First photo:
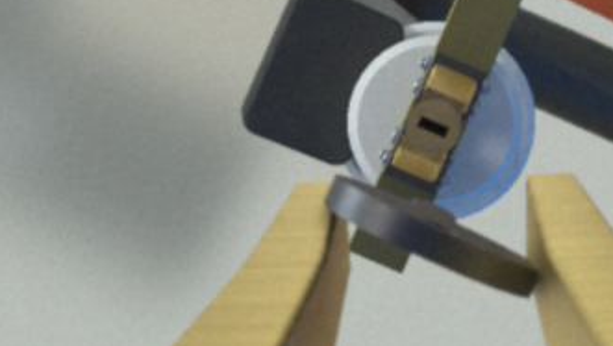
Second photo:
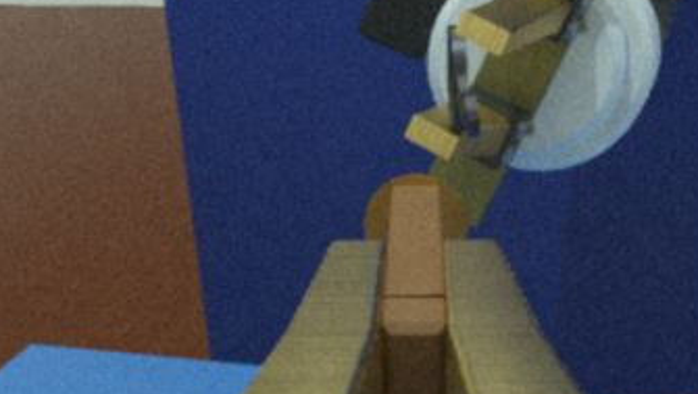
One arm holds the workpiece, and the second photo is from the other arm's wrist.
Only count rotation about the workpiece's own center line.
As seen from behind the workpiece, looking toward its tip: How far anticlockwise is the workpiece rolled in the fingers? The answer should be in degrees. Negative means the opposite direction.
-26.5
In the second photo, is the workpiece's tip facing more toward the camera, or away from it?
toward
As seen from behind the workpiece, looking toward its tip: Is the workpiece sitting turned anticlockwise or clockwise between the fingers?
clockwise
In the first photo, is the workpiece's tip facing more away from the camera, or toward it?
away
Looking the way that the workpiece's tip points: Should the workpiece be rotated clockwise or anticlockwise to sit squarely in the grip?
anticlockwise
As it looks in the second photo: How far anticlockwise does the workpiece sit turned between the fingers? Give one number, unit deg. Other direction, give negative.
26.5
